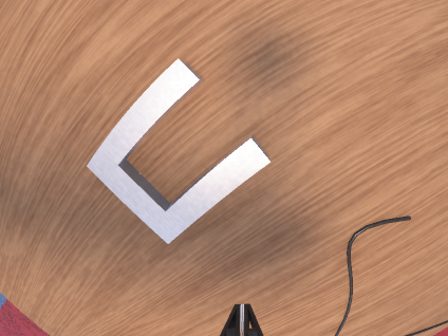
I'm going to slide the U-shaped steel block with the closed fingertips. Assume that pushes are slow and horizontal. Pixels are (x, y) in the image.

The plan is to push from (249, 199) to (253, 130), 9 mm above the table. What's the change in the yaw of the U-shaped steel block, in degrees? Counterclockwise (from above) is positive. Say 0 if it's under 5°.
20
